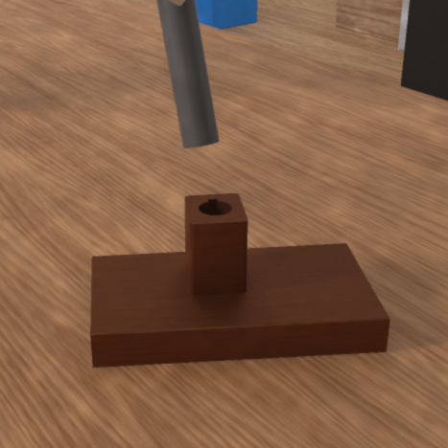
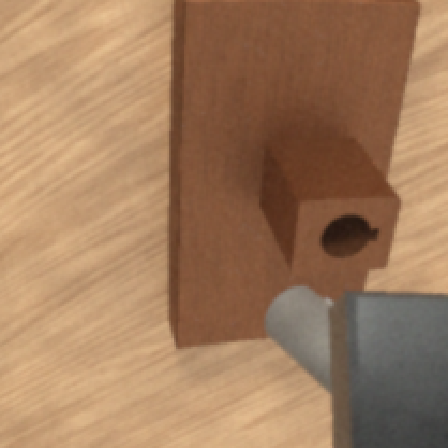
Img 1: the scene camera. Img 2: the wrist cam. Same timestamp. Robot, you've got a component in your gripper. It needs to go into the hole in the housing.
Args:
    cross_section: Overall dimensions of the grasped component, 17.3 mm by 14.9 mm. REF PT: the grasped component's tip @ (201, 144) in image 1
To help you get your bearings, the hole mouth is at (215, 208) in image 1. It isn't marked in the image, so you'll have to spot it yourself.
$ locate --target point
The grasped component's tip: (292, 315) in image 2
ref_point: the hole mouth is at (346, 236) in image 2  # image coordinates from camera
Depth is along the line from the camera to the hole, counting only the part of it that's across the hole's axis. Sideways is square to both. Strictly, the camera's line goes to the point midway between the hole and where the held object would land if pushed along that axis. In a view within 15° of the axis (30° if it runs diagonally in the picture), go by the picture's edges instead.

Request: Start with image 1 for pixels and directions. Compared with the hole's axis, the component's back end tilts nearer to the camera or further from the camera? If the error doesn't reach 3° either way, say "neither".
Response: further
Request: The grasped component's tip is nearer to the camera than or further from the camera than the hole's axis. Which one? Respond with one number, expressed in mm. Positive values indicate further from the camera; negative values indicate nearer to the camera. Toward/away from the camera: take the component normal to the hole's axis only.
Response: -30.8
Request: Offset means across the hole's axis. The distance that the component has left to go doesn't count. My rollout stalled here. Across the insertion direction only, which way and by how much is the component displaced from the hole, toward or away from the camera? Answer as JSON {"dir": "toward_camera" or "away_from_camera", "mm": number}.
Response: {"dir": "toward_camera", "mm": 30.8}
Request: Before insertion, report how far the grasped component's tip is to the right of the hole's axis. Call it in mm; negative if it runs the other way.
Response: -6.0
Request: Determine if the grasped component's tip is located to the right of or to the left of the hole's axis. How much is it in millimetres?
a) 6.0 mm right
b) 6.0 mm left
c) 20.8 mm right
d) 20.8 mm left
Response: b
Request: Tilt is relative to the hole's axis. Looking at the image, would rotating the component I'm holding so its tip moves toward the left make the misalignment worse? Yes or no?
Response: No
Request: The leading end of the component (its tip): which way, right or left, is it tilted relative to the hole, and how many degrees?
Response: Right, 10°
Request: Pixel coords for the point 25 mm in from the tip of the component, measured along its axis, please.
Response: (190, 83)
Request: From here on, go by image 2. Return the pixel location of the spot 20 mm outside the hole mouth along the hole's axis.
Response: (370, 277)
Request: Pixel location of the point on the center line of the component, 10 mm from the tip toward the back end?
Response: (316, 336)
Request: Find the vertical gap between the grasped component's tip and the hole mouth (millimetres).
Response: 43.3 mm
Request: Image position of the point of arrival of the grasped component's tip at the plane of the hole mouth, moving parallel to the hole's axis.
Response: (247, 215)
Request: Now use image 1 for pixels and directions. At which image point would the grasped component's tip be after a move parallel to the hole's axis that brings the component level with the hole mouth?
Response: (201, 239)
